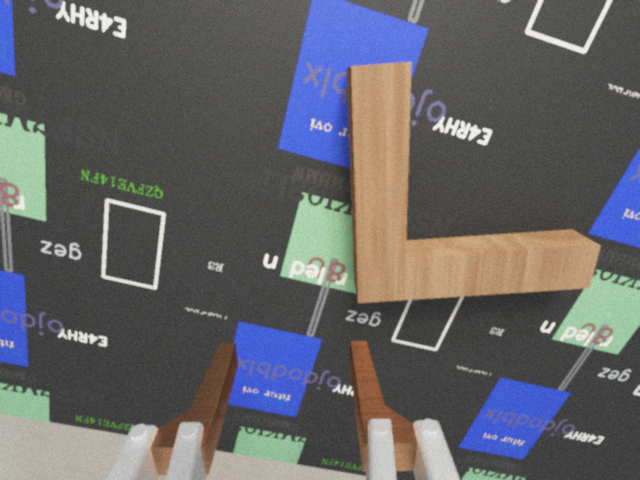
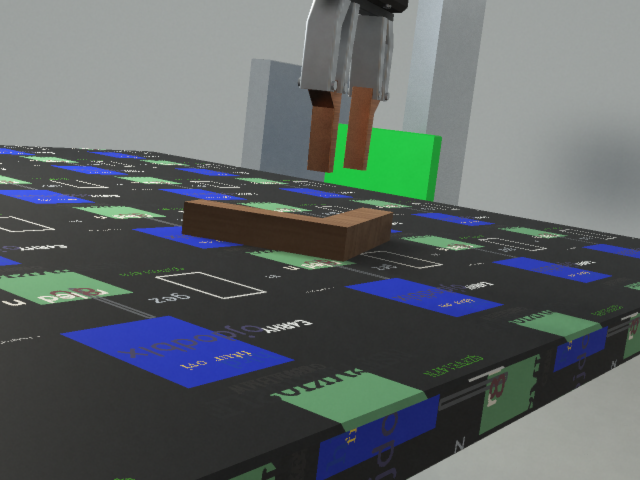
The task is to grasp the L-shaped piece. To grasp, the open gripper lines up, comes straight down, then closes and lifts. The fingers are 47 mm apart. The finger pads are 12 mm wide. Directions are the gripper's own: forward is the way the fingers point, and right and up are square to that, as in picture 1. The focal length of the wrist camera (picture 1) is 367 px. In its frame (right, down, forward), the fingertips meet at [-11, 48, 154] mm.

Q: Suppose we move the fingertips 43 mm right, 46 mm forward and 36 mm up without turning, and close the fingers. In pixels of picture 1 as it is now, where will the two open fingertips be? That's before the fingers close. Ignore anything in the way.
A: [335, 231] and [429, 229]

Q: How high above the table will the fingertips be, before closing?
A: 10 mm

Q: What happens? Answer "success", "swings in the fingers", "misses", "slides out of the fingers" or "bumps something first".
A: success

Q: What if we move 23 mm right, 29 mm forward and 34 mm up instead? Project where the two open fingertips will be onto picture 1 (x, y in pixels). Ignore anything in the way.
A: [292, 250] and [396, 249]

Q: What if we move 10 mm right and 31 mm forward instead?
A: [269, 311] and [364, 310]
